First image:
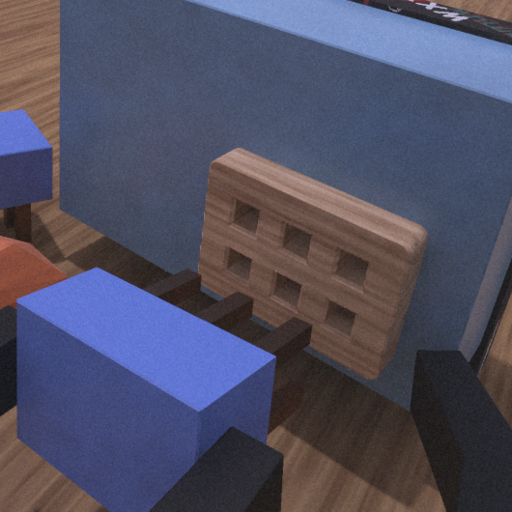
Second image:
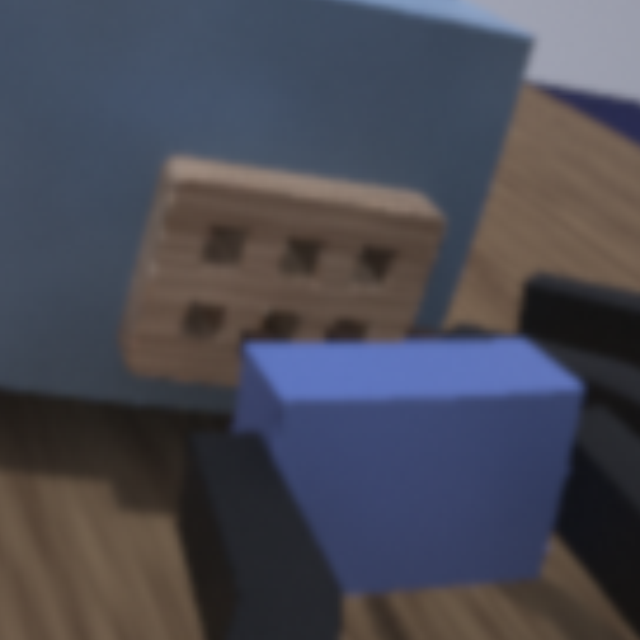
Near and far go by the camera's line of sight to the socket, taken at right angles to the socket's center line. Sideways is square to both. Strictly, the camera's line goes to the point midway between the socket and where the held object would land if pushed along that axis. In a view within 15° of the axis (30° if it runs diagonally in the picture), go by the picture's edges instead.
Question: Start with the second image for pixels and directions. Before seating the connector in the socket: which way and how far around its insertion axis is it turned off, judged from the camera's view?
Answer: counterclockwise 8°
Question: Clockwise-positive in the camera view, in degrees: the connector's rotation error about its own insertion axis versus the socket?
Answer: -8°
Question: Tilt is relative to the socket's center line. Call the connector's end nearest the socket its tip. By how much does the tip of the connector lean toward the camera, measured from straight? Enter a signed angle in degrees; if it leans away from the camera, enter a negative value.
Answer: -8°
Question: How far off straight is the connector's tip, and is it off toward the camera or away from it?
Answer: 8°, away from the camera
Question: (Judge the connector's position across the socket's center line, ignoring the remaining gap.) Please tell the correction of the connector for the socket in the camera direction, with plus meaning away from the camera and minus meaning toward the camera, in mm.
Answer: -3.8 mm
